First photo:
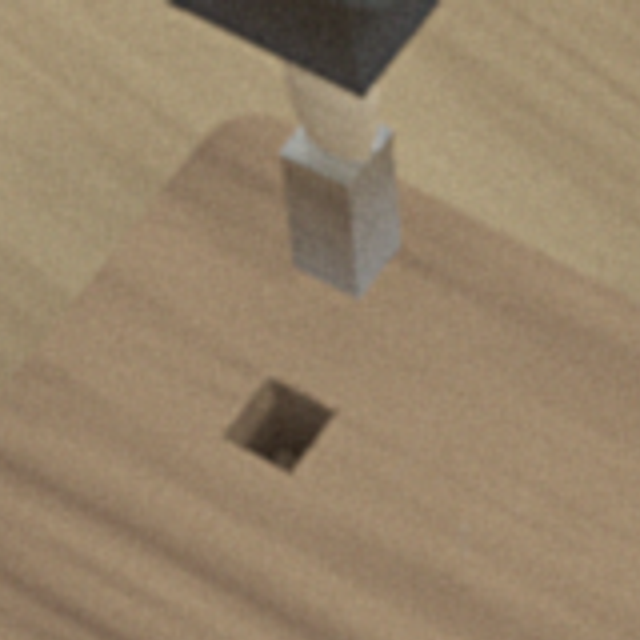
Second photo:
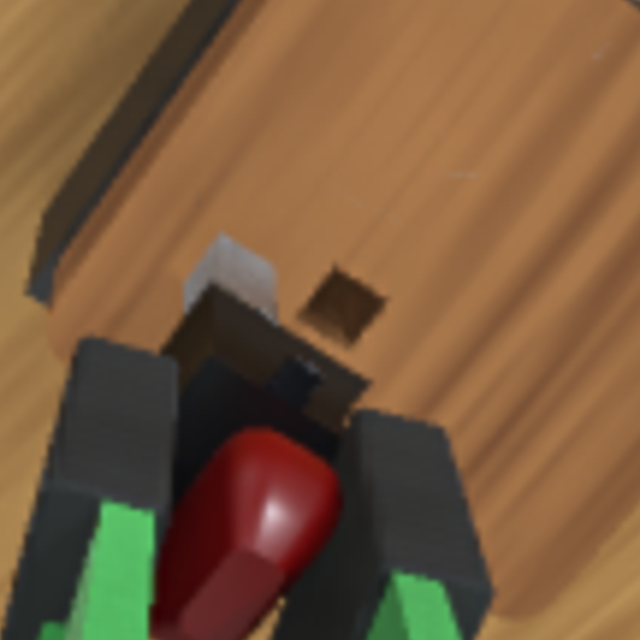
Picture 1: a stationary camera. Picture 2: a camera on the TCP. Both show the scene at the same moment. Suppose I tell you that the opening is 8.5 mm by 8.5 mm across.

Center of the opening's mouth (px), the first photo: (278, 422)
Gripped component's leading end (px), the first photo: (347, 258)
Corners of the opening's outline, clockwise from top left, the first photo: (267, 372), (337, 409), (290, 472), (220, 434)
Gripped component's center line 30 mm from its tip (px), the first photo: (328, 55)
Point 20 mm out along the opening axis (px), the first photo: (256, 308)
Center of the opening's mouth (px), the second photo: (341, 310)
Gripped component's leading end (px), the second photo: (229, 273)
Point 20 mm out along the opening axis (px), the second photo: (360, 378)
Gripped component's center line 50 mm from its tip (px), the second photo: (230, 462)
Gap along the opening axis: 6.2 mm
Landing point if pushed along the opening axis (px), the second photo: (227, 255)
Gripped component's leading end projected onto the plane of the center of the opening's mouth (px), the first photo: (352, 294)
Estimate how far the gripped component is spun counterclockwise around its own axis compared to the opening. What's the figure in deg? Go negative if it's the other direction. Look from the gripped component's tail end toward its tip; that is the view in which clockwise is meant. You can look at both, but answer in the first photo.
1
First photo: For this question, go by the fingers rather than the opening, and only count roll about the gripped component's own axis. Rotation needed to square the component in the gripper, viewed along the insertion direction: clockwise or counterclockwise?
Counterclockwise
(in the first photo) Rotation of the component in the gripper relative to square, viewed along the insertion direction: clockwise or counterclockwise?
Clockwise
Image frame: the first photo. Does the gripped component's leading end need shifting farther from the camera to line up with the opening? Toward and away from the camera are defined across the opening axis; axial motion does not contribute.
No
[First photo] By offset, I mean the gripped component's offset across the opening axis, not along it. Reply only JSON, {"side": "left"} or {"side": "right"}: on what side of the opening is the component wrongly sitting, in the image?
{"side": "right"}
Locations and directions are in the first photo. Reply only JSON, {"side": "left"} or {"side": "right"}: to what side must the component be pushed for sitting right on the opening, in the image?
{"side": "left"}
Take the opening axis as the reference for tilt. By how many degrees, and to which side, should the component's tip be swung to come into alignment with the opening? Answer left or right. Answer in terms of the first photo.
2 degrees, right
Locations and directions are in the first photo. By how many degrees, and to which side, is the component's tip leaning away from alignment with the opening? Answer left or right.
2 degrees, left
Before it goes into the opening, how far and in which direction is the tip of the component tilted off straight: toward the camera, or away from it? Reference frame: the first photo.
2° toward the camera
